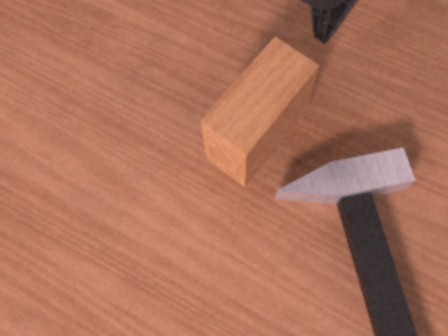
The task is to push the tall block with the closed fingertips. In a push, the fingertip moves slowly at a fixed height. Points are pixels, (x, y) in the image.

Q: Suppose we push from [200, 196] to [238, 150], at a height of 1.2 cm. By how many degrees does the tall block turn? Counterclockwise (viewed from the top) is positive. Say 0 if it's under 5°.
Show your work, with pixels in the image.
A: In the image, it goes mostly up.
The center of mass is at [259, 114]. Projected to the push's height, it's at [258, 126].
The push's line passes through the center of mass.
Pushing up, through the center of mass, slides it with almost no turn.
Answer: 0
